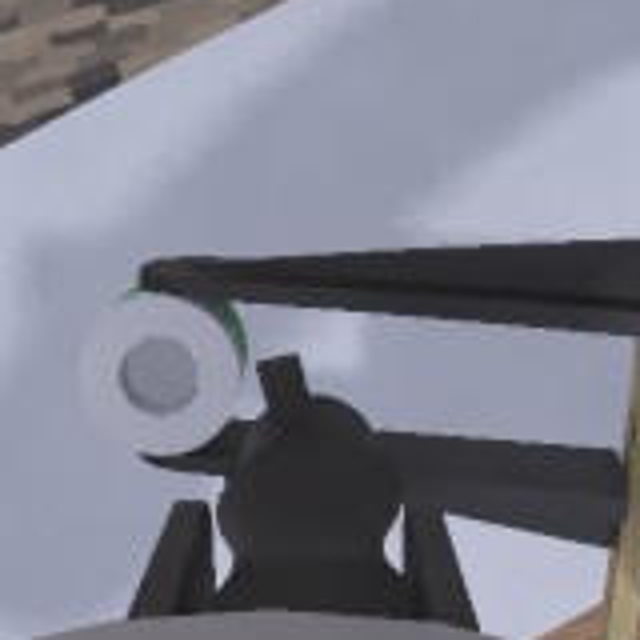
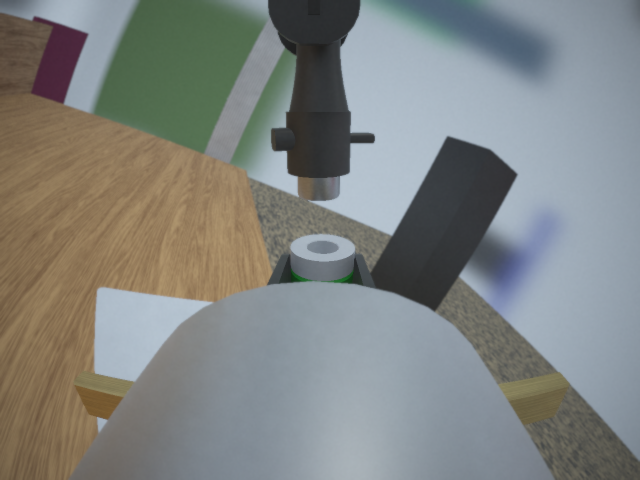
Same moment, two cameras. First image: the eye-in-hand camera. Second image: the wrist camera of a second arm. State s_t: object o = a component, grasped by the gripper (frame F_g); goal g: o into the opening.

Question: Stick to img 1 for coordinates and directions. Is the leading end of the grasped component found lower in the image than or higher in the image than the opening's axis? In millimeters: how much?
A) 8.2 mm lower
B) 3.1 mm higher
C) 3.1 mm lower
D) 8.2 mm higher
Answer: C
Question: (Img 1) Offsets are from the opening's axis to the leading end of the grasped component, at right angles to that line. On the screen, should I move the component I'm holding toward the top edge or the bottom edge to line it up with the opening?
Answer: top
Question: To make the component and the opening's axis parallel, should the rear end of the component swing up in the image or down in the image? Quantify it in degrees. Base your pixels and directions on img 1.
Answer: Up, 1 degree
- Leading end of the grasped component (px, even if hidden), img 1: (311, 443)
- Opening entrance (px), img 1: (159, 377)
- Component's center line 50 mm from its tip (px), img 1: (307, 578)
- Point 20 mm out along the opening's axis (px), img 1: (143, 406)
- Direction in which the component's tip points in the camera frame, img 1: [0.00, -0.30, 0.95]
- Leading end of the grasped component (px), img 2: (318, 195)
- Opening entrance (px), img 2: (322, 246)
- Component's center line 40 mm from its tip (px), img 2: (318, 67)
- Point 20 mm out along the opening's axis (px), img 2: (323, 201)
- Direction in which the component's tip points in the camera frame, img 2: [0.00, 0.91, 0.41]
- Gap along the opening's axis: 29.7 mm
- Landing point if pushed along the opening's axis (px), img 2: (317, 277)
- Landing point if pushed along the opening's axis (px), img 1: (313, 394)
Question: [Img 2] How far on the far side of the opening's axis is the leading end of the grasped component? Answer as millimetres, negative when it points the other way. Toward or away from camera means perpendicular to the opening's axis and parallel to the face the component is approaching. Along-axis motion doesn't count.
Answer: -26.1
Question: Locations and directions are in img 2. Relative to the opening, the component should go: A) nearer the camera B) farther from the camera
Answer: B
